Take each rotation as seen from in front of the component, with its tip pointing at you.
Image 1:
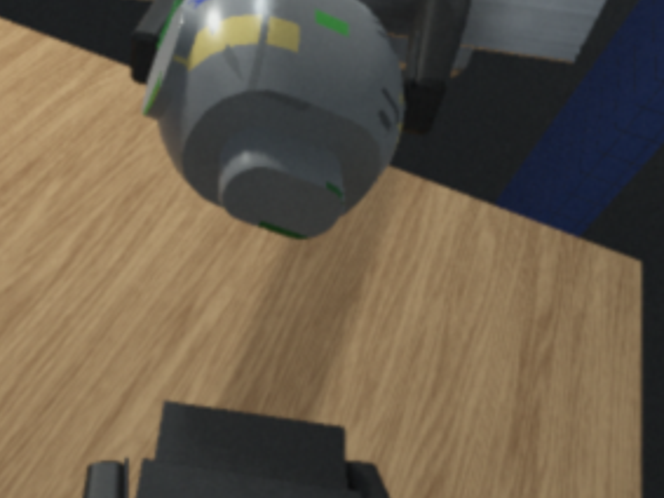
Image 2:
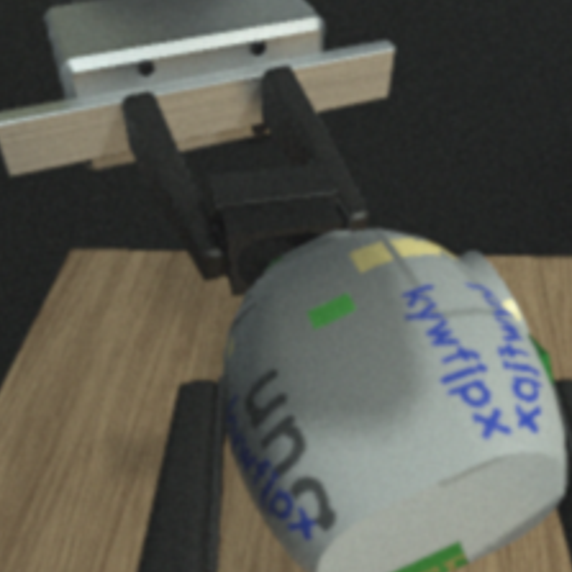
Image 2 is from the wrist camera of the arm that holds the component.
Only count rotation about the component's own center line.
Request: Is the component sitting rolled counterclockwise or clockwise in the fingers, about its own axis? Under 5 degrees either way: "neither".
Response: clockwise
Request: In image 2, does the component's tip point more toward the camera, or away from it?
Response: away
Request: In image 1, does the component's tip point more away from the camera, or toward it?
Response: toward
